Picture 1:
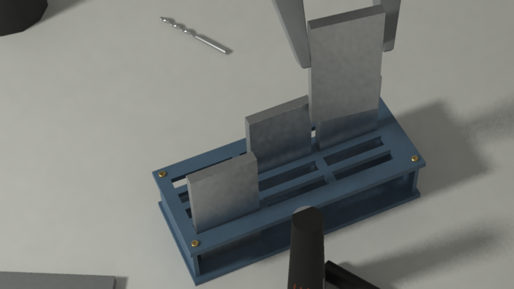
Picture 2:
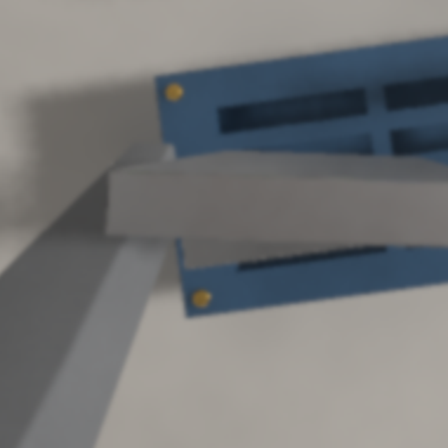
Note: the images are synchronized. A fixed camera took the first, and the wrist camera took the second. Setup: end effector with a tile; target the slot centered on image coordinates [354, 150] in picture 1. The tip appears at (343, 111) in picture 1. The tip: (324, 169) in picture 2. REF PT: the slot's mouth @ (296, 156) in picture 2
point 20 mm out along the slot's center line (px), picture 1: (356, 131)
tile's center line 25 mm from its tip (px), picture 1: (344, 87)
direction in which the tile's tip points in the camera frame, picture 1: [0.06, 0.56, 0.83]
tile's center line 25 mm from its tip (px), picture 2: (322, 175)
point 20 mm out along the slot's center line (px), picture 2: (289, 163)
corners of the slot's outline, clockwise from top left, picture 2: (219, 153), (370, 132), (374, 160), (223, 180)
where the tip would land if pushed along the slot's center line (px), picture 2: (333, 152)
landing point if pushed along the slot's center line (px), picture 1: (340, 155)
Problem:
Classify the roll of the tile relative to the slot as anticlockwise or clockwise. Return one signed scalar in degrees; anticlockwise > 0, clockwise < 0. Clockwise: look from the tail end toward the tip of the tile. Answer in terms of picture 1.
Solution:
-10
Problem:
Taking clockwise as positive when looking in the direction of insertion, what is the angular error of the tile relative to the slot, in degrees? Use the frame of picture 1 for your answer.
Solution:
10°
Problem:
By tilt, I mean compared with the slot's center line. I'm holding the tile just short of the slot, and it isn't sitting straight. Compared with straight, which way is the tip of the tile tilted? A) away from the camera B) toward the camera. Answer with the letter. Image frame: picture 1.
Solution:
A
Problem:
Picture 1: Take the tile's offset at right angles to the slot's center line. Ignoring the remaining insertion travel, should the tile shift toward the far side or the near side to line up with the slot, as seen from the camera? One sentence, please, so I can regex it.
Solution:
It should shift toward the far side.
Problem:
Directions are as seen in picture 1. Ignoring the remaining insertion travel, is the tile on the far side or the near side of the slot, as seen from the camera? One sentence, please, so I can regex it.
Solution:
It is on the near side.
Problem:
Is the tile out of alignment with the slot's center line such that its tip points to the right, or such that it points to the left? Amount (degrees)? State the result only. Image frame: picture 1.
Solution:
1° right
